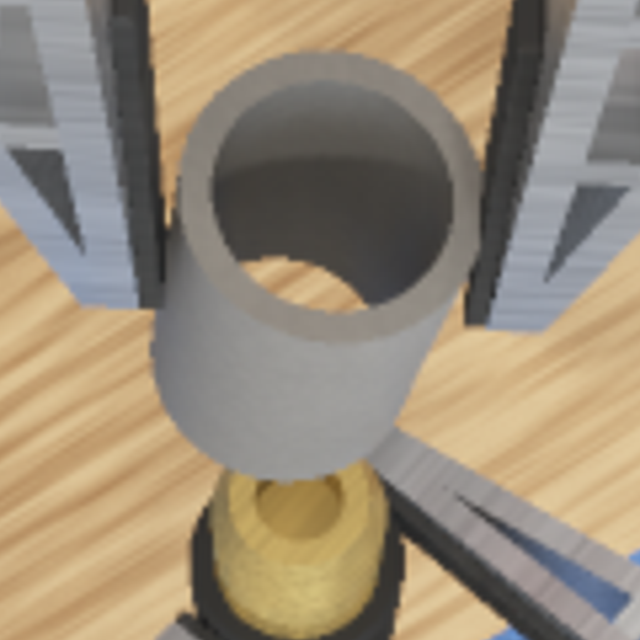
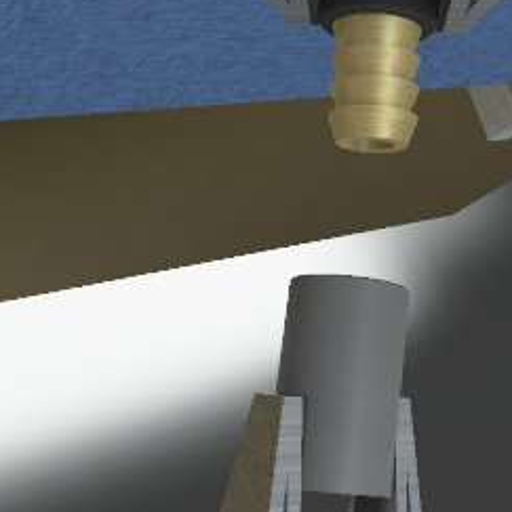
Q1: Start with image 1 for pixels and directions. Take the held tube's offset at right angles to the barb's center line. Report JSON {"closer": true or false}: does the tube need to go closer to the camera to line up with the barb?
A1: {"closer": true}
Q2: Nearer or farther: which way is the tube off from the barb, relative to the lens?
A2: Farther
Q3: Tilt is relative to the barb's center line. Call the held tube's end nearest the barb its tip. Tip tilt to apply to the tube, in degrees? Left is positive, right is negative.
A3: -6°
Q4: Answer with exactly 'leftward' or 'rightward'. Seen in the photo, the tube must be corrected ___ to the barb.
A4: rightward
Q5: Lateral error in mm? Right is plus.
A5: -1.4 mm
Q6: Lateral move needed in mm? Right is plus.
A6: 1.4 mm
